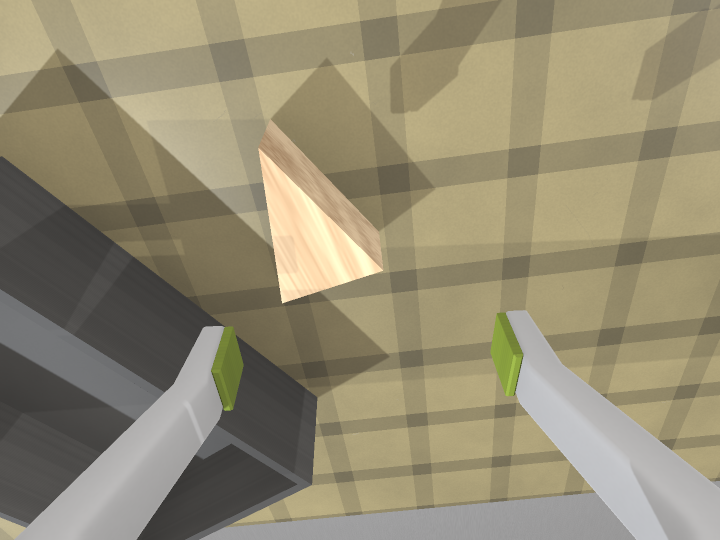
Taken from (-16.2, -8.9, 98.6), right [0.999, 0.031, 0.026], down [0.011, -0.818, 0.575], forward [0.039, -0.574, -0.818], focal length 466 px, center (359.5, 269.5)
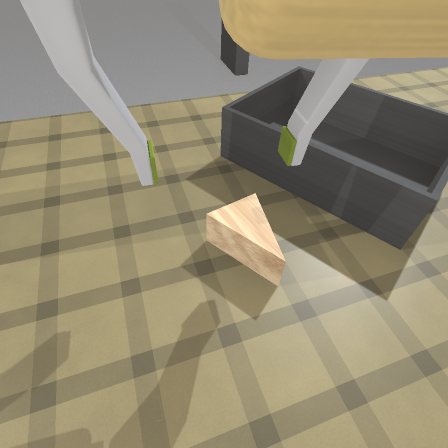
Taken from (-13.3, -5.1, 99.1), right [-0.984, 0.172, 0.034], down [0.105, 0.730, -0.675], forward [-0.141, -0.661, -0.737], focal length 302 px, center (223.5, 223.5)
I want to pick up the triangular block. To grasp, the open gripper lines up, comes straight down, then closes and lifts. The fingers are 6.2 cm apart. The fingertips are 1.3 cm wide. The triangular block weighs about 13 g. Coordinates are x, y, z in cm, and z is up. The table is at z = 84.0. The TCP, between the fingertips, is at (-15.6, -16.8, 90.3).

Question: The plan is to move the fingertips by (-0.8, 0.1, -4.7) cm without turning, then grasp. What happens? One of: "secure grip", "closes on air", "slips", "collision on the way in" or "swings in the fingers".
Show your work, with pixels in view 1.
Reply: Open fingertips: (239, 240) and (430, 230)
Their height above the table: 1.6 cm
Way in: clear.
The fingers overlap it by 0.9 cm from their tips.
Width at the pads: 3.2 cm
Once gripped, the pads press on it about 20° from head-on.
Weight: about 13 g
Center of mass: (312, 226), 0.3 cm horizontally from the middle of where it's gripped
The pads can hold that.
Answer: secure grip
